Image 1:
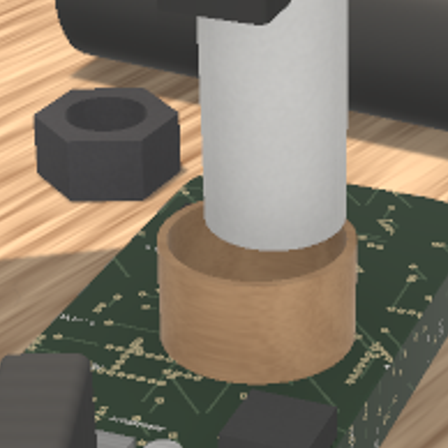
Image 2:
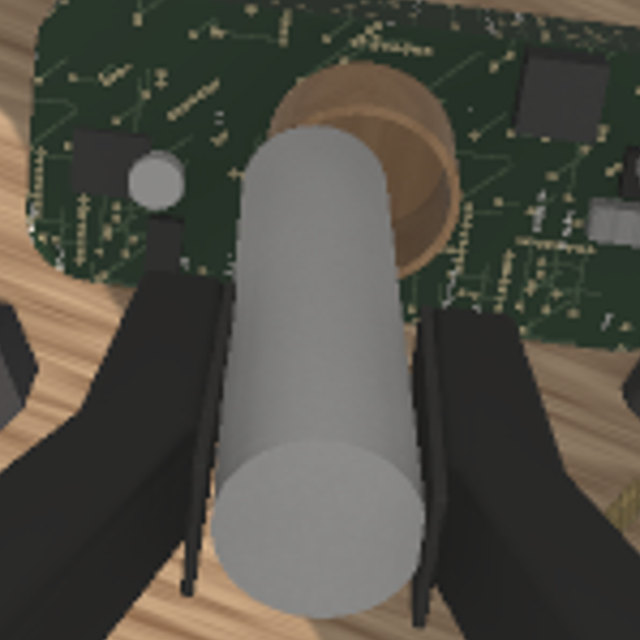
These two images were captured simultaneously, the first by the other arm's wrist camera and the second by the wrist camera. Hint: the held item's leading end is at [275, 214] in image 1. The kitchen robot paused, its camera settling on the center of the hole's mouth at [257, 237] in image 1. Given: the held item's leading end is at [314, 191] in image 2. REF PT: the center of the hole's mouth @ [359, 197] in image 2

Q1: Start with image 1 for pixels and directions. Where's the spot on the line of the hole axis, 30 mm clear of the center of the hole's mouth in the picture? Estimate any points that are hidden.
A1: [254, 2]
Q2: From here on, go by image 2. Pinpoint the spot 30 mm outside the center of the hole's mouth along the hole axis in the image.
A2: [358, 338]
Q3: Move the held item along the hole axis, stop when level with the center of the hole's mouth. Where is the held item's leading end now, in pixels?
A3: [314, 189]
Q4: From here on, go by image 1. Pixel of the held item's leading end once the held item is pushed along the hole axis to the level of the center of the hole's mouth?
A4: [275, 218]
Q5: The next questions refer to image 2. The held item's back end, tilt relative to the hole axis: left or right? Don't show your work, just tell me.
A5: right
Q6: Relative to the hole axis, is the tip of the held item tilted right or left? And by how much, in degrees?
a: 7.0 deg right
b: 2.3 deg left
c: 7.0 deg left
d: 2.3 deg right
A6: b
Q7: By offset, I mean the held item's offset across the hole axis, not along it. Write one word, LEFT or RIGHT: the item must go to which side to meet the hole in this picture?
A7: RIGHT
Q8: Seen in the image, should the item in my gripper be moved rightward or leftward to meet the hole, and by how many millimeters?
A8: Rightward, 5.5 mm
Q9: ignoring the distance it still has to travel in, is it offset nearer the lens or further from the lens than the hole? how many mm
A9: nearer the lens, 0.7 mm
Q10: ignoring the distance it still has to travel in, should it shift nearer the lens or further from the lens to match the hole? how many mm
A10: further from the lens, 0.7 mm
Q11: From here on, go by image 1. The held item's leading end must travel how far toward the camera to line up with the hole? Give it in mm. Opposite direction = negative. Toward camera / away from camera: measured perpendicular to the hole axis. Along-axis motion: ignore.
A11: 5.0
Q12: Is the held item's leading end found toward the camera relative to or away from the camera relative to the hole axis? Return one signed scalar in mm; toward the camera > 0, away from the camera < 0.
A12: -5.0
